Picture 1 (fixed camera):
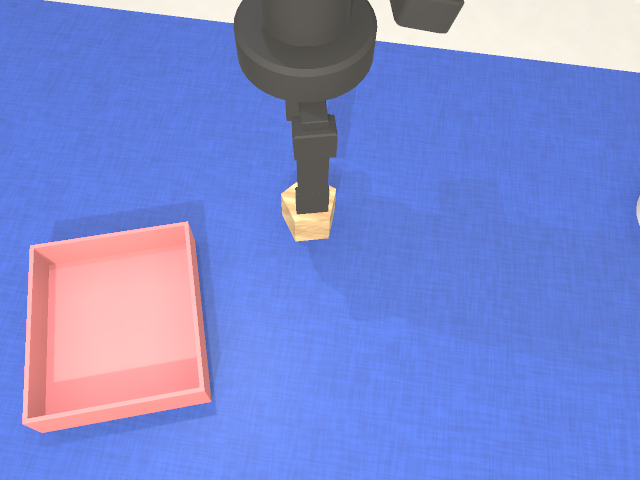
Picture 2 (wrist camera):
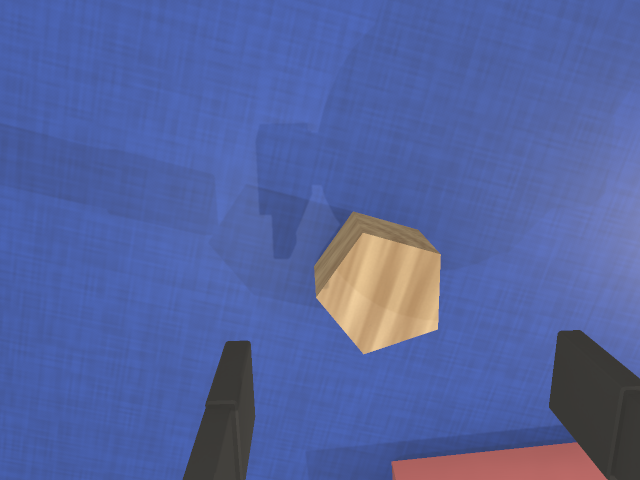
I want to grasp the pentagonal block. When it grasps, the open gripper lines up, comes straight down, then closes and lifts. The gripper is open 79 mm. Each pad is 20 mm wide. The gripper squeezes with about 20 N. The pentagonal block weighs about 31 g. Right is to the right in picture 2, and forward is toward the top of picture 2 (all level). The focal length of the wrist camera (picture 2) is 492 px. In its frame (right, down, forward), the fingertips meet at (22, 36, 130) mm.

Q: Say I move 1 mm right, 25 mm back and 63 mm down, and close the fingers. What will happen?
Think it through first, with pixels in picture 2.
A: Open fingertips: (274, 350) and (471, 344)
Their height above the table: 22 mm
Way in: clear.
The fingers overlap it by 13 mm from their tips.
They meet a corner or a slope.
That's too steep for friction to hold.
Answer: It slips out as the fingers close.

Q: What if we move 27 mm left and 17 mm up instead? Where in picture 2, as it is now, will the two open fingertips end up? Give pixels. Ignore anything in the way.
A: (128, 421) and (473, 409)

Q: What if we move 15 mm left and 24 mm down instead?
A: (211, 338) and (467, 330)

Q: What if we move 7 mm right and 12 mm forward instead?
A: (280, 337) and (586, 327)

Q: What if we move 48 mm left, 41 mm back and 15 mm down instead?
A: (107, 476) and (362, 466)

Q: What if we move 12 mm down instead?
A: (257, 357) and (532, 349)
